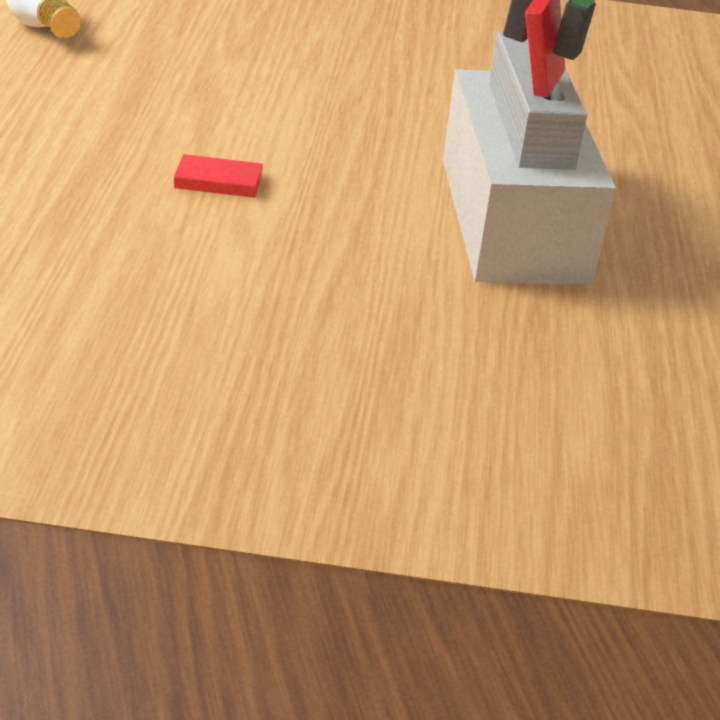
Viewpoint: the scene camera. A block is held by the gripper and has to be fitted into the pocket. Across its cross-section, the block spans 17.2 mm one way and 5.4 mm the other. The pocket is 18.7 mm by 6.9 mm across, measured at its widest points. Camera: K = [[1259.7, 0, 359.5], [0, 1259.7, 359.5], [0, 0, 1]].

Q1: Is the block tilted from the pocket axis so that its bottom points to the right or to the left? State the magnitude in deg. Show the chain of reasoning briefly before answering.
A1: Bottom at (549, 82)
20 mm back along its center line: (544, 26)
If it were straight, that would be at (560, 23)
The difference has a component of 15.1 px to the left
At about 3.23 px/mm, that's 15.1 / 3.23 = 4.7 mm
Its tail end leans asin(4.7 / 20) = 14° that way, so its bottom points to the right
Answer: 14° right

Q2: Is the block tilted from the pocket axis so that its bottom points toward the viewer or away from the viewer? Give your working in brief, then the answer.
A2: If it were straight, the block would be seen about 66° from end-on
It's seen about 59° from end-on
Its tail end leans 66 - 59 = 7° toward the viewer, so its bottom points away from the viewer
Answer: away

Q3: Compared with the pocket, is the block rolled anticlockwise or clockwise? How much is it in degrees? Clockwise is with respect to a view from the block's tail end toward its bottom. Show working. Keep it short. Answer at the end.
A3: Across its bottom, its midline runs from (541, 81) to (557, 83)
Matched to the pocket, that would run from (541, 84) to (557, 80)
So it's rolled about 31° clockwise
Answer: 31° clockwise
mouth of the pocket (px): (549, 87)
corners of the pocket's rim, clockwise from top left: (533, 74), (554, 75), (565, 101), (544, 100)
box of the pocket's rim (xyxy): [533, 74, 565, 101]
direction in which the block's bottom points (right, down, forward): [0.18, 0.72, 0.67]
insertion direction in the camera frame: [-0.08, 0.79, 0.61]
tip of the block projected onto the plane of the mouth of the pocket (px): (548, 88)
